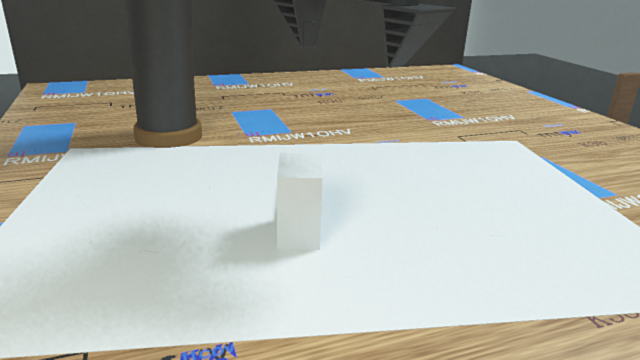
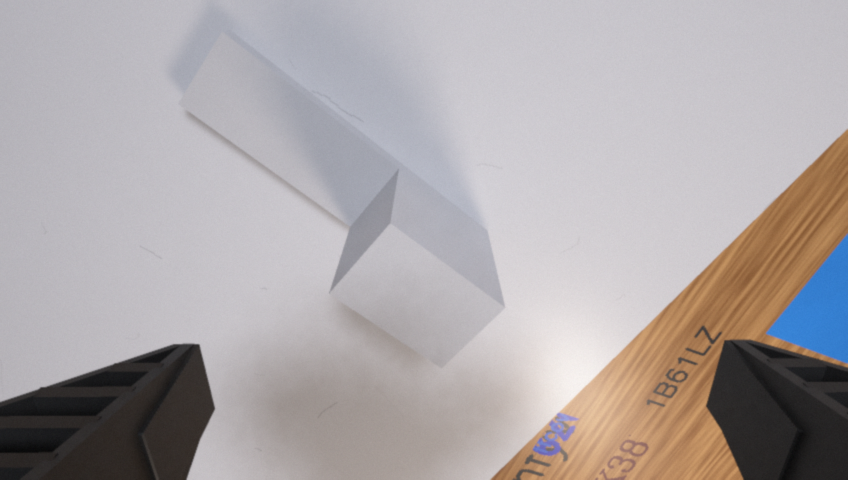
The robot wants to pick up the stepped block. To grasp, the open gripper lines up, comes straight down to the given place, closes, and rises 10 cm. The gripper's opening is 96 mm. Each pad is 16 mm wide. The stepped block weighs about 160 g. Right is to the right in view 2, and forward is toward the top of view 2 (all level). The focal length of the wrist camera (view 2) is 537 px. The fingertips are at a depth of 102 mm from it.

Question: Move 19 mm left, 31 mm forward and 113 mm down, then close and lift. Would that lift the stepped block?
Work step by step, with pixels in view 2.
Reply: Open fingertips: (256, 95) and (526, 92)
Their height above the table: 48 mm
Way in: clear.
Between the pads: nothing. They close 32 mm to the side of it.
Answer: No

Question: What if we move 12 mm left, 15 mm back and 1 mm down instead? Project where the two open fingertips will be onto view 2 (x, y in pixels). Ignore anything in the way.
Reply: (162, 432) and (632, 429)

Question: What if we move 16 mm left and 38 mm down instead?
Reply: (199, 277) and (578, 274)
